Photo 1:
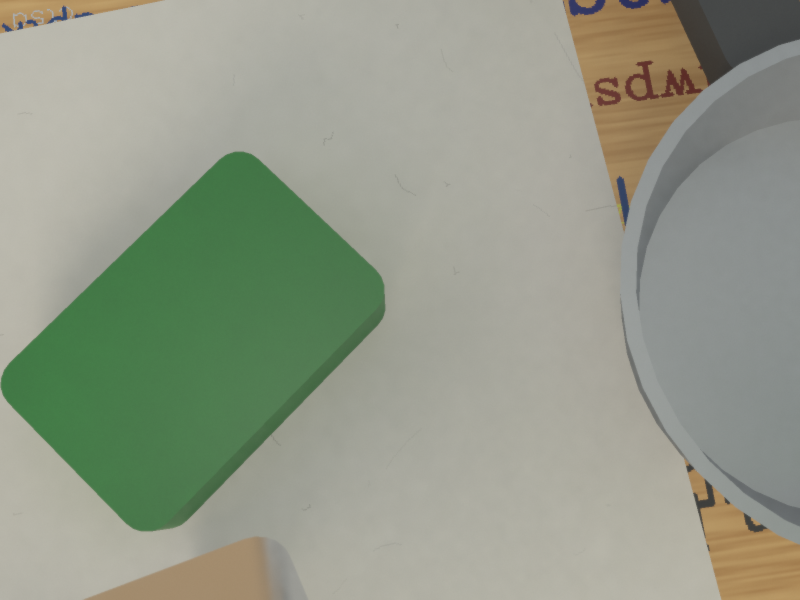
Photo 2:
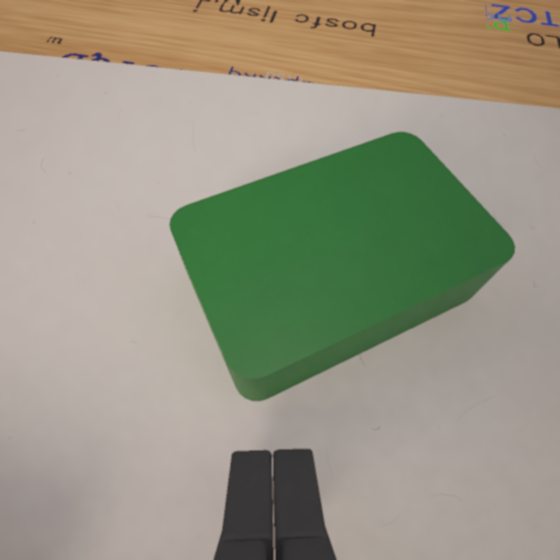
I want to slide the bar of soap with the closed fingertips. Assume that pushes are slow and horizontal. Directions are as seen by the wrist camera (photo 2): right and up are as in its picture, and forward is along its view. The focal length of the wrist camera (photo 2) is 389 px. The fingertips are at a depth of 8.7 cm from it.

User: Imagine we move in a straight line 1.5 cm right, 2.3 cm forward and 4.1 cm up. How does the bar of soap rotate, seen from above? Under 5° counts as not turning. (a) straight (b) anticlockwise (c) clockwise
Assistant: c
